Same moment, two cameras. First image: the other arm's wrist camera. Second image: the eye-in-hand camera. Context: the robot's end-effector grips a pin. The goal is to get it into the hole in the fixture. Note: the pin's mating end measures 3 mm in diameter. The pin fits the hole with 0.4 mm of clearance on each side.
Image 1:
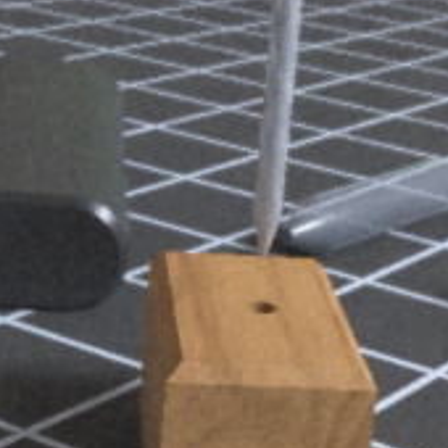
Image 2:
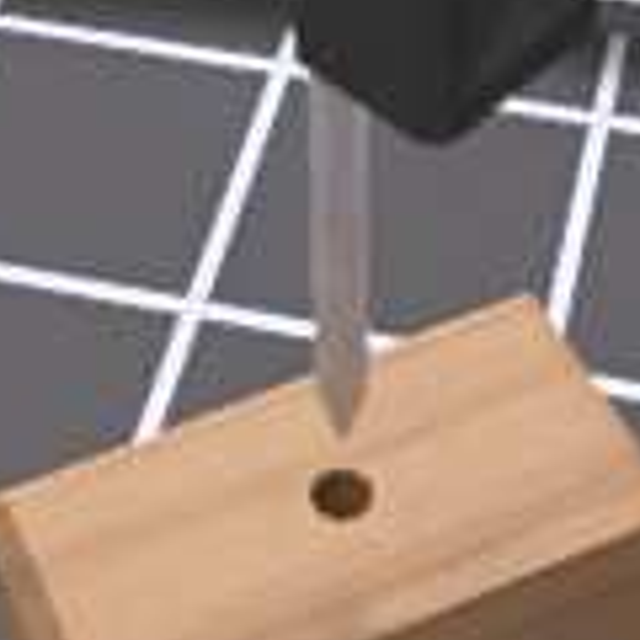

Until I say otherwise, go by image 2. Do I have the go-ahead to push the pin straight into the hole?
Yes. It's lined up and straight, so guide it straight in.
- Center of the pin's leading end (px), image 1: (263, 257)
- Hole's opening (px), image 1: (260, 307)
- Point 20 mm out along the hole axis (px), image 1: (277, 128)
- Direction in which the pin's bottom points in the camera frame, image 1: [-0.09, 0.94, 0.34]
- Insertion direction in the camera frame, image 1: [-0.09, 0.94, 0.34]
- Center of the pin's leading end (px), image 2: (342, 438)
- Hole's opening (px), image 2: (341, 494)
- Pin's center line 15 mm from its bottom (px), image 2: (340, 266)
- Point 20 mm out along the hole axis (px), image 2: (339, 272)
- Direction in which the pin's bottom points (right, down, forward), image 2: [0.03, 0.74, 0.67]
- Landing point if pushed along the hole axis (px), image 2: (343, 497)
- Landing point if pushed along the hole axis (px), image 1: (258, 307)
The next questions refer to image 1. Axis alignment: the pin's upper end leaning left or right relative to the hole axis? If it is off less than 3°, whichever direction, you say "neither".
neither
